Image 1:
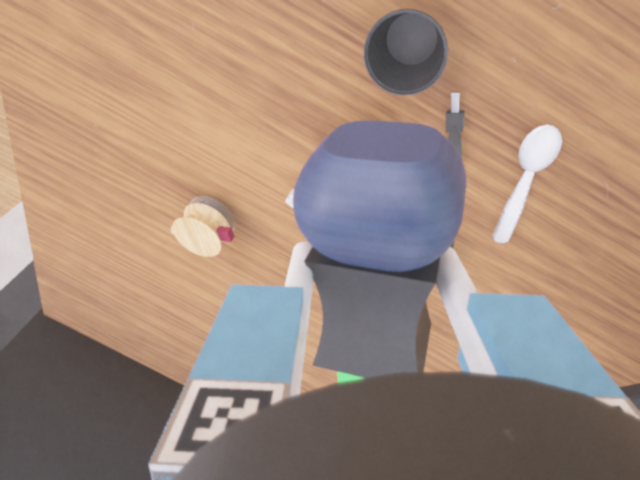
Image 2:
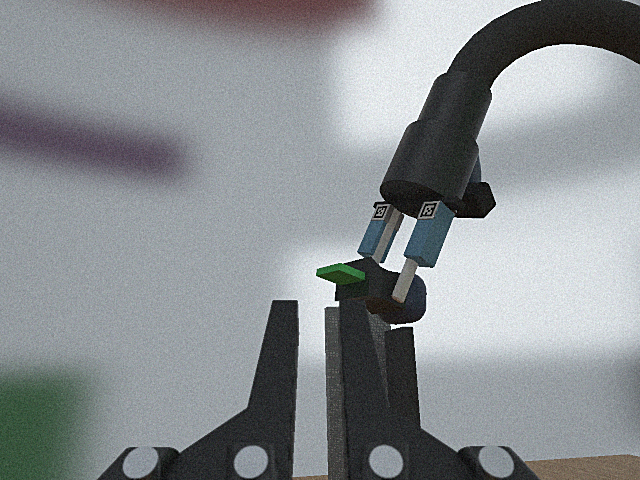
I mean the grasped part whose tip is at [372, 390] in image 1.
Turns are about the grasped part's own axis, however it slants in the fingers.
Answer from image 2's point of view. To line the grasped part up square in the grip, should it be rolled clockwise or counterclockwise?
clockwise
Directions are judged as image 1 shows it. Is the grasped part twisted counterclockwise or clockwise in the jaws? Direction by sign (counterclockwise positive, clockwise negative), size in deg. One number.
-16
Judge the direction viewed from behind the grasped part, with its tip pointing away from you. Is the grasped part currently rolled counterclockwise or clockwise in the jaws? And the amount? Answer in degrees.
16° clockwise
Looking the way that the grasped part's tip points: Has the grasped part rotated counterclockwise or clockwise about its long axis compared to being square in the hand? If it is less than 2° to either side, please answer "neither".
clockwise
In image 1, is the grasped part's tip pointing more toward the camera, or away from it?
away
